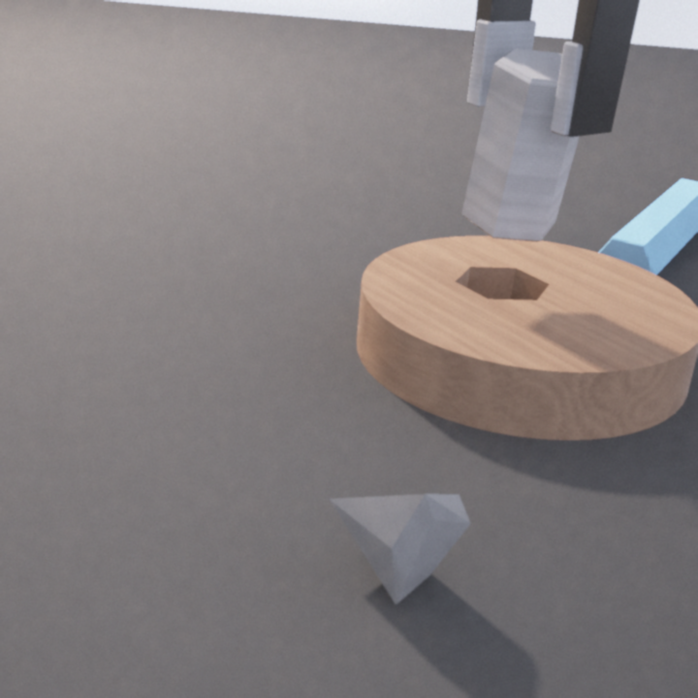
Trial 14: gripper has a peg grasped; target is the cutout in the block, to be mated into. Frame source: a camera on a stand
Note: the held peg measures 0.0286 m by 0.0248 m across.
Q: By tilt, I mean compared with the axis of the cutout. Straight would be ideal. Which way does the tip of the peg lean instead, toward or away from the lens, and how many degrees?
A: Away from the lens, 8°

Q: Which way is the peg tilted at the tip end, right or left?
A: Left

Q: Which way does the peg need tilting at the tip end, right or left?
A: Right

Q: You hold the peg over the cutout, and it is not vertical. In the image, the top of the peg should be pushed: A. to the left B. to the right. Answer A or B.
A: A

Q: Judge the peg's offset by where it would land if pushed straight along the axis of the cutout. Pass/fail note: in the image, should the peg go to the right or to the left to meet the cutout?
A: To the right

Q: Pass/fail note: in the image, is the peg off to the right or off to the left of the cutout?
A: Off to the left

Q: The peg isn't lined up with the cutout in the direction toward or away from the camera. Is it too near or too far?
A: Too near

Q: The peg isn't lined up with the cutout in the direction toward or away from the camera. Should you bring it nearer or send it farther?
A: Farther
